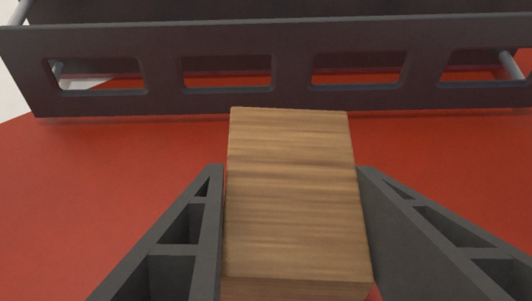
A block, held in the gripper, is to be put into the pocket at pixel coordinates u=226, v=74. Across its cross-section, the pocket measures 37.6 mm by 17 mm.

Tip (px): [286, 126]
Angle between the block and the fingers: 30.1 degrees
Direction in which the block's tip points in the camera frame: [0.04, -0.80, 0.60]
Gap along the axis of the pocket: 44.7 mm
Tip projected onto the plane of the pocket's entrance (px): [278, 43]

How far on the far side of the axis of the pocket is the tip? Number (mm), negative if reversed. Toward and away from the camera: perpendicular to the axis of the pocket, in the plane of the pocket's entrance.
-14.0

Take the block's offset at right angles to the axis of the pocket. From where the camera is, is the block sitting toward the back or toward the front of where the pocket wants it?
front

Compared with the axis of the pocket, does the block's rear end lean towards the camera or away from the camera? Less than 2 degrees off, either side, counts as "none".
none

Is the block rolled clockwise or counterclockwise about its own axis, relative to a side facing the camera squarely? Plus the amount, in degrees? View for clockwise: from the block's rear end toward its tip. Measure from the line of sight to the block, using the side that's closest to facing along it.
Clockwise, 8.0 degrees

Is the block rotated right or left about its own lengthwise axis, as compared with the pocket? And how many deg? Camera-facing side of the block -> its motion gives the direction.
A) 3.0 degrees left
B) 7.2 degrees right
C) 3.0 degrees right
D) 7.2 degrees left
C

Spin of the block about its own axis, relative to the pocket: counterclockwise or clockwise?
Clockwise

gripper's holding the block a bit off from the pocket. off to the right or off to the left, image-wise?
to the right

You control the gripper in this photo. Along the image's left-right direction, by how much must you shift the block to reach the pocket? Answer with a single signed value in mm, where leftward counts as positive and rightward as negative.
+21.3 mm
